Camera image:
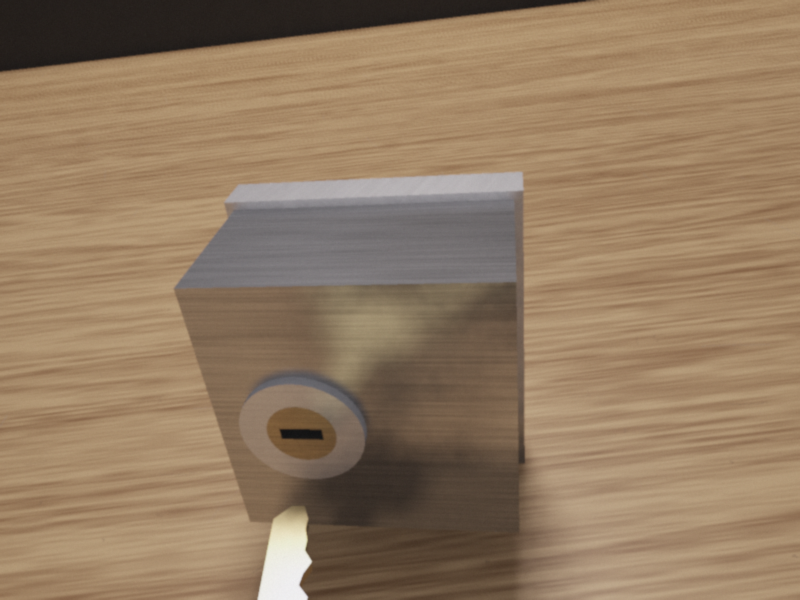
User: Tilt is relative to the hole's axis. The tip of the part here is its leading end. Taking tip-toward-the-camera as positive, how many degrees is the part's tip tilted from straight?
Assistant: -3 degrees
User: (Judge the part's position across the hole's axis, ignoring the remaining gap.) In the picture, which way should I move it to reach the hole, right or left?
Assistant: left
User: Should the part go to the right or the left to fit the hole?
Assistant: It should go to the left.
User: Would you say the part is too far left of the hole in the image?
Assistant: No
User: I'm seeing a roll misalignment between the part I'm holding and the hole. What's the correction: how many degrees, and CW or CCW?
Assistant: 6° CCW
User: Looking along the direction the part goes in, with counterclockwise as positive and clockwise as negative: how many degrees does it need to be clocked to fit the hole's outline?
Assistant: 6°
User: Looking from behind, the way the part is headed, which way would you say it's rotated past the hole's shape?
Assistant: Clockwise.
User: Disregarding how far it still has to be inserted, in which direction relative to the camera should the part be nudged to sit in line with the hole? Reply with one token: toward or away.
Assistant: toward
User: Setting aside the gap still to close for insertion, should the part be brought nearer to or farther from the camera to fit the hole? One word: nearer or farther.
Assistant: nearer
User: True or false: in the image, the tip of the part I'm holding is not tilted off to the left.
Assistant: False
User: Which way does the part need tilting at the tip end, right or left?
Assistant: Right
